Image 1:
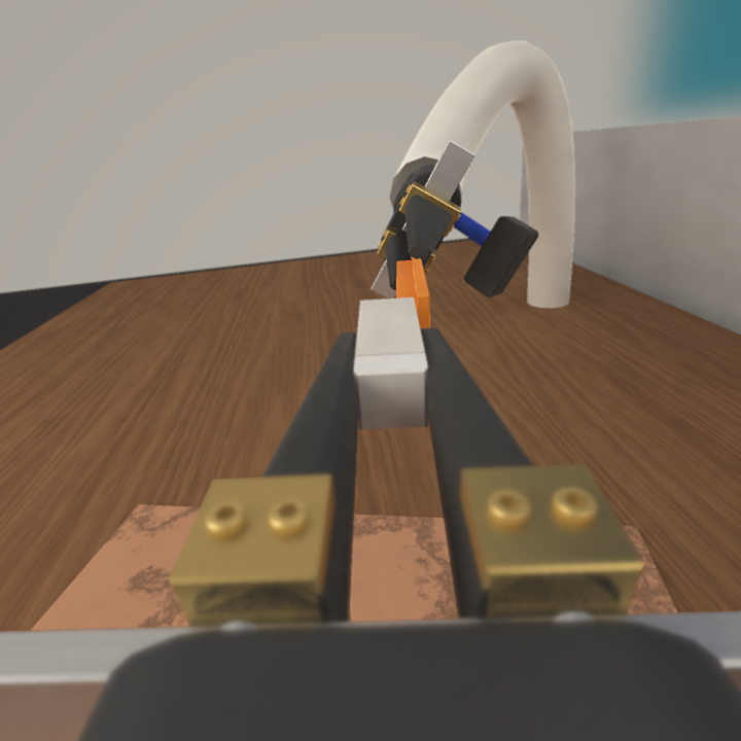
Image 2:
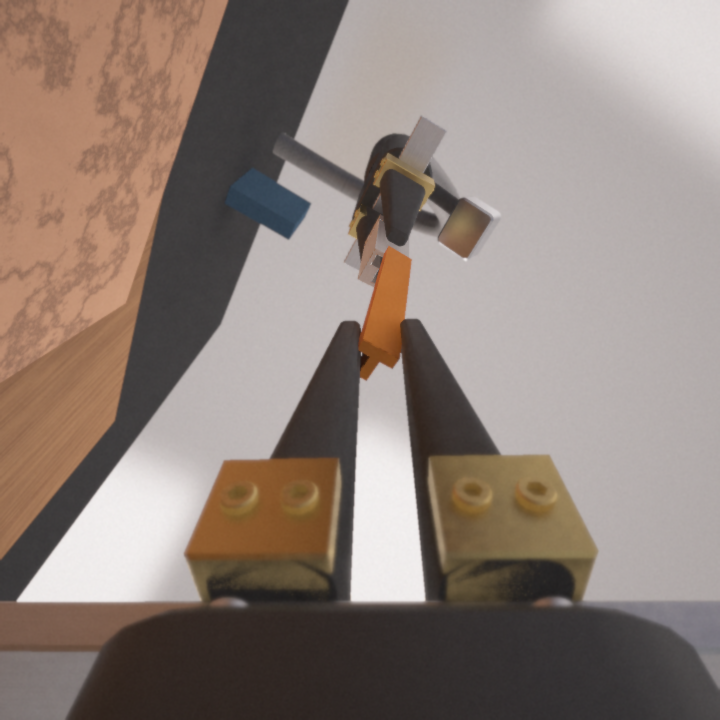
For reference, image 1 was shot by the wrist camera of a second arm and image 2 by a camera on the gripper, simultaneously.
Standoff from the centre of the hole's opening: 6 mm
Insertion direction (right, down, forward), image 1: [-0.01, 0.48, -0.88]
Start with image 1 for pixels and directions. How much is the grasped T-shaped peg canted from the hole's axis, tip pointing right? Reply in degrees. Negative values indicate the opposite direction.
-2
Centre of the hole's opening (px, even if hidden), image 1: (388,323)
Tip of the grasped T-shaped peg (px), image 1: (413,312)
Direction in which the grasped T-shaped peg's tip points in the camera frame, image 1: [-0.06, 0.41, -0.91]
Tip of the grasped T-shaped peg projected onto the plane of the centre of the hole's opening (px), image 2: (393,258)
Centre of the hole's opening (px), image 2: (382,273)
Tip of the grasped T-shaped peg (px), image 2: (393,263)
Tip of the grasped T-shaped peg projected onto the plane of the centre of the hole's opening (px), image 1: (414,319)
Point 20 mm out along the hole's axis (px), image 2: (380,293)
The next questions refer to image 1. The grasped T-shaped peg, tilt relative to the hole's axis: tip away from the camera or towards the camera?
Towards
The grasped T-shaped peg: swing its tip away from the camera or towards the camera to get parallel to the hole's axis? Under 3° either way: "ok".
Away
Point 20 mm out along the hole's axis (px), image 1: (387,302)
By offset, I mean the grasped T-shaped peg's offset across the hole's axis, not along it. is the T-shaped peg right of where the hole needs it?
yes
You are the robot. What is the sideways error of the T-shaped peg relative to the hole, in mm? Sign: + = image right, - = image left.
+9 mm
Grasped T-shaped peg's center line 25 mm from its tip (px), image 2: (388,284)
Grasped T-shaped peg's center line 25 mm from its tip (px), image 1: (411,294)
